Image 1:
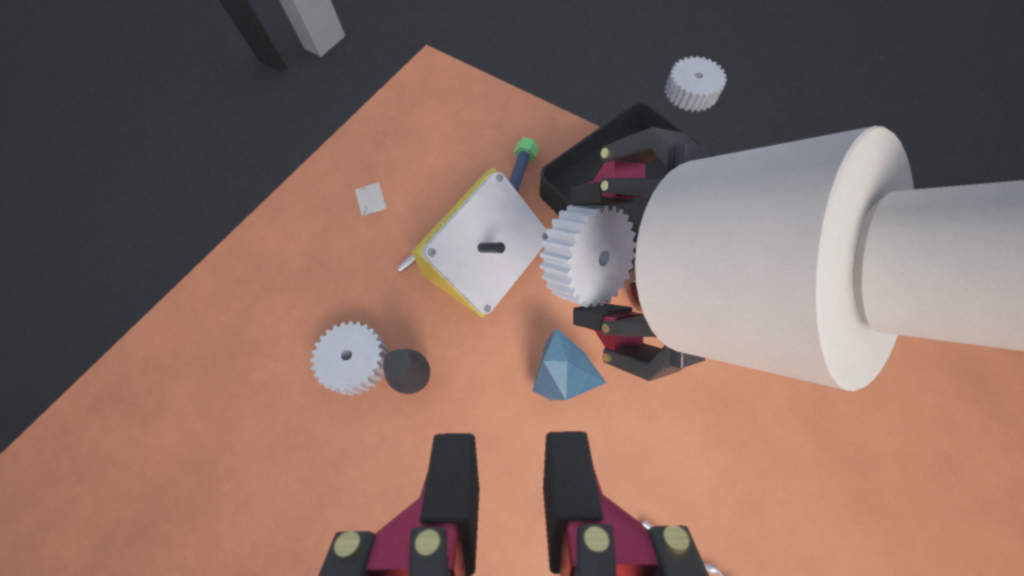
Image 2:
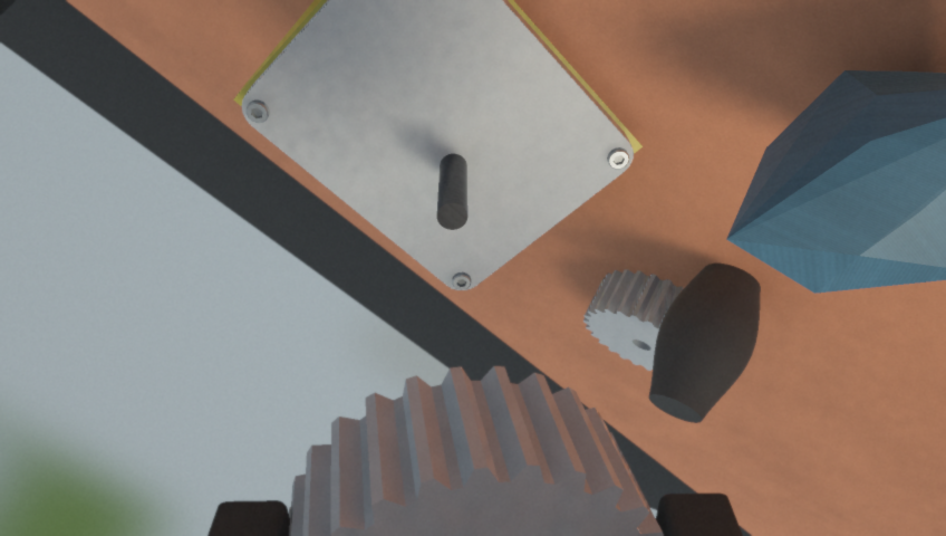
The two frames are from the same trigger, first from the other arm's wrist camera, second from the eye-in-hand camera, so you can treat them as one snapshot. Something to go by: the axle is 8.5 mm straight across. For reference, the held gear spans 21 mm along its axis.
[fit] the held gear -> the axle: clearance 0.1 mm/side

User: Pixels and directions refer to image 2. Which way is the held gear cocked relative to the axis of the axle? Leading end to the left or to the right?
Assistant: left

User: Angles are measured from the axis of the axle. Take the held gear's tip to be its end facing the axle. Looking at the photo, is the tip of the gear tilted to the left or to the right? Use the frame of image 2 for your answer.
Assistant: To the left.

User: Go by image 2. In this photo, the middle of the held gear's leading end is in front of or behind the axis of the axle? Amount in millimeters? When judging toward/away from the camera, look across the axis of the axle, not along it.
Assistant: behind, 2.4 mm

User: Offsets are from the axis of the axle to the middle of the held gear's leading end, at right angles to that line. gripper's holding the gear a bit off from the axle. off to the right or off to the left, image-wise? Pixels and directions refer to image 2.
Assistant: to the right

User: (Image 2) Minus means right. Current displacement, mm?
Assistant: -2.4 mm

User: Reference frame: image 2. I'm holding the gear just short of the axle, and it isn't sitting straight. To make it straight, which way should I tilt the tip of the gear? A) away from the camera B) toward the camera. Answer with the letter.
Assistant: B
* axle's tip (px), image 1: (500, 247)
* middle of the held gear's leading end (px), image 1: (575, 252)
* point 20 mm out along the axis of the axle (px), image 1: (514, 247)
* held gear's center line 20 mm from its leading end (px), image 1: (603, 258)
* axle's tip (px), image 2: (452, 216)
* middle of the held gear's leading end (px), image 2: (460, 500)
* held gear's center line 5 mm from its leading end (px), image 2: (465, 524)
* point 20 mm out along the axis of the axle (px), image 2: (451, 258)
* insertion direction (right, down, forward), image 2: [-0.01, -0.58, 0.82]
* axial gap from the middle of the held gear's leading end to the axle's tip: 88.9 mm
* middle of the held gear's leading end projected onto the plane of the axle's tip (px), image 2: (461, 224)
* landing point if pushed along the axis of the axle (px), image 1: (498, 251)

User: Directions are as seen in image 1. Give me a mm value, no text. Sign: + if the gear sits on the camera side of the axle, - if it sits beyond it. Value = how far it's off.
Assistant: 2.3

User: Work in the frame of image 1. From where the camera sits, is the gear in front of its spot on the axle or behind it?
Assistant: in front

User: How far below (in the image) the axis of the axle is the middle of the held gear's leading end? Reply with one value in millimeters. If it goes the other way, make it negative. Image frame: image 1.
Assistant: 2.5

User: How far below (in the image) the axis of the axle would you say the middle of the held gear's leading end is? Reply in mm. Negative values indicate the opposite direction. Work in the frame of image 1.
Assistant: 2.5

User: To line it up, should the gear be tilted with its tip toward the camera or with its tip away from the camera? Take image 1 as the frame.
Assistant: Tilt it 7° with its tip away from the camera.

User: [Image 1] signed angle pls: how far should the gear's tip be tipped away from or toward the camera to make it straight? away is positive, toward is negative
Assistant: +7°
